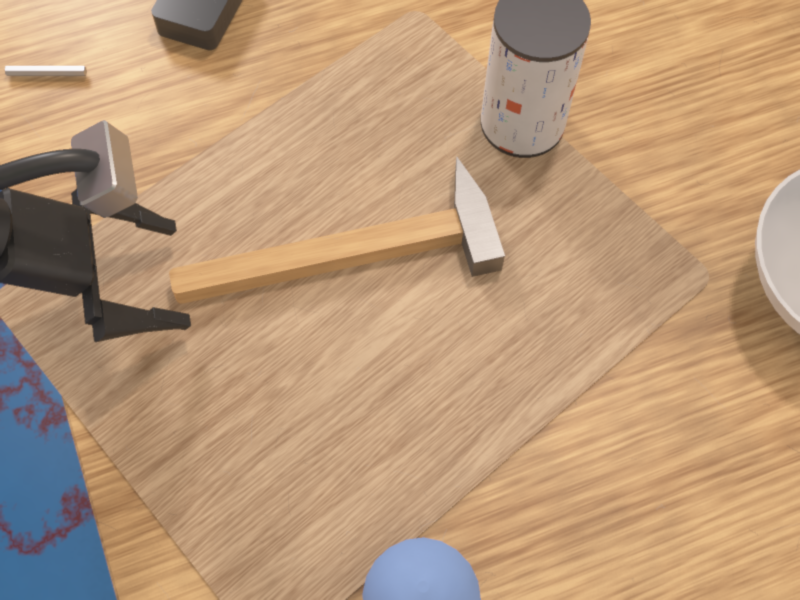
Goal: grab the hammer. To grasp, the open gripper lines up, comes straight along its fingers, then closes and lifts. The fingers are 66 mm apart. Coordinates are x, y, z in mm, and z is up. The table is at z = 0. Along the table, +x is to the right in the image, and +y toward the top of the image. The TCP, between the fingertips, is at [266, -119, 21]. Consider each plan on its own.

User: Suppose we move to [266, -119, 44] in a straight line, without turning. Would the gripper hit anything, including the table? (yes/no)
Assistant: no

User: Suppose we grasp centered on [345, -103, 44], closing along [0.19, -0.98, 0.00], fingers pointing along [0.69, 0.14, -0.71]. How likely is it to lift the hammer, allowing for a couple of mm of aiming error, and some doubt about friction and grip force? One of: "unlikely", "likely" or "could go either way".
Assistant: unlikely

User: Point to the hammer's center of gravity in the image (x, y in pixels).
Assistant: [453, 228]

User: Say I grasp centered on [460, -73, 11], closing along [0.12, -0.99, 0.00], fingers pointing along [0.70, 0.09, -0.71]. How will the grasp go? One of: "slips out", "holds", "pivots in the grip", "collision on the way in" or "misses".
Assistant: holds

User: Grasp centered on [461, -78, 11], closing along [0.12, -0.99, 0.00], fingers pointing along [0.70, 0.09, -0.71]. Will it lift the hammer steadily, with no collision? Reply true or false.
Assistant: true

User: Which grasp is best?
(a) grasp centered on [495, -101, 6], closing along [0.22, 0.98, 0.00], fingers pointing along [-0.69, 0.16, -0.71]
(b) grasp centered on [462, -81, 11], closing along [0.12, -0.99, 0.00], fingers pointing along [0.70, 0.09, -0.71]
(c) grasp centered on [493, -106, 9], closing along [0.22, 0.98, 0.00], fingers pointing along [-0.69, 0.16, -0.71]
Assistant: (b)

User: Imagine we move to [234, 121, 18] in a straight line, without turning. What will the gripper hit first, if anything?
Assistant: The bar of soap

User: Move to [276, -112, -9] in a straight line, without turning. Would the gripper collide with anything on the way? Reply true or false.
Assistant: true
